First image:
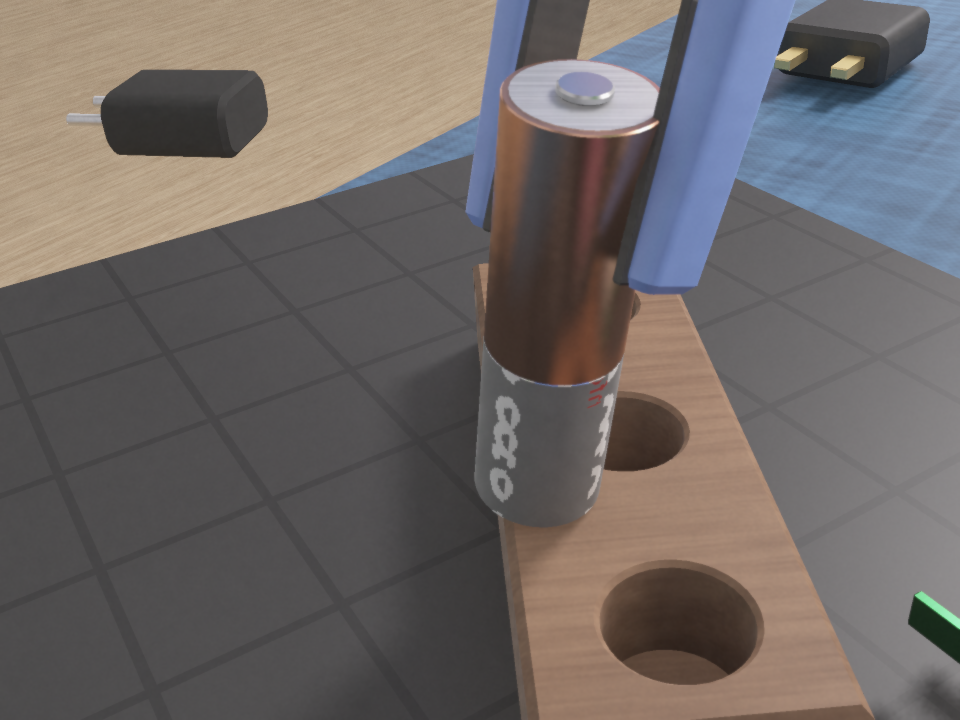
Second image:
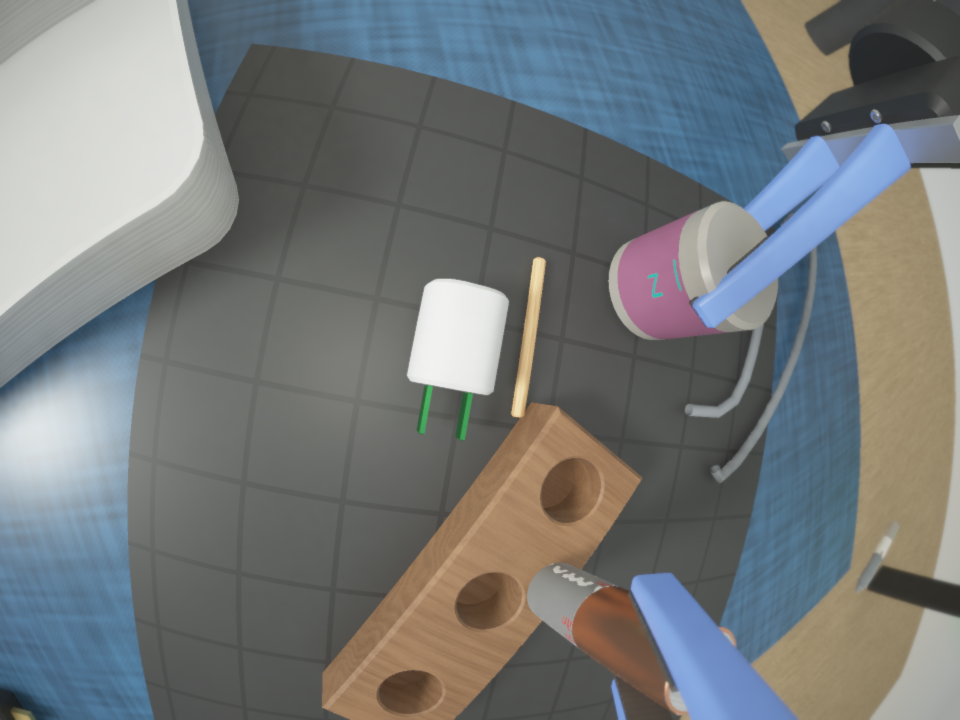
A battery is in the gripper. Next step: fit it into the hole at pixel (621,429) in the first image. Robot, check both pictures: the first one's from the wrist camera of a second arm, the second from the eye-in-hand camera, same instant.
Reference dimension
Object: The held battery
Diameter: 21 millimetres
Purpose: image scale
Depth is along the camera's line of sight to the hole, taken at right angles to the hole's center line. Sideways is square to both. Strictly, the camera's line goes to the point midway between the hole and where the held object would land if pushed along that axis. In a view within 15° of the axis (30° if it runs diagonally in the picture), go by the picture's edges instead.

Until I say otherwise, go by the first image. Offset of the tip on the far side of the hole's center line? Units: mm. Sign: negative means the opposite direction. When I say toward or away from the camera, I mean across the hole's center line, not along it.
-16.7
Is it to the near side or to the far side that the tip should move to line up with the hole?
far side
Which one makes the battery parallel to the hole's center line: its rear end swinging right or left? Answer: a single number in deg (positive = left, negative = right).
7
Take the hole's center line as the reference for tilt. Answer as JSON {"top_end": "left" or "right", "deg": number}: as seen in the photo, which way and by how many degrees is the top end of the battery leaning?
{"top_end": "right", "deg": 7}
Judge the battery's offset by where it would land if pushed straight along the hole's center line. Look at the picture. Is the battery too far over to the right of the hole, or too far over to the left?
left
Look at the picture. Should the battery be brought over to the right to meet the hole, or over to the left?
right
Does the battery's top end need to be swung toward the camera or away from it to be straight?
The top end needs to be swung away from the camera.
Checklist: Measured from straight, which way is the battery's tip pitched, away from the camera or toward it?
The tip is pitched 7° away from the camera.
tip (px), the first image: (537, 480)
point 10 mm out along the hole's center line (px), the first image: (622, 383)
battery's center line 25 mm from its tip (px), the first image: (550, 367)
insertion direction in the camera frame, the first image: [0.06, 0.84, 0.54]
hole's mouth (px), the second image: (490, 603)
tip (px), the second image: (555, 591)
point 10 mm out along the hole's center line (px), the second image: (501, 618)
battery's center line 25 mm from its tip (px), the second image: (594, 614)
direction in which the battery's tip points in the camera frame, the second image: [-0.29, 0.21, 0.93]
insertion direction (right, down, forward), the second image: [-0.29, 0.04, 0.96]
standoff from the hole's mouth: 1.7 mm
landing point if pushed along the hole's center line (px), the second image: (553, 589)
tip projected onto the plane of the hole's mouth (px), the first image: (537, 488)
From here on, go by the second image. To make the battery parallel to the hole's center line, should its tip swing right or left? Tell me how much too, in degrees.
6° right
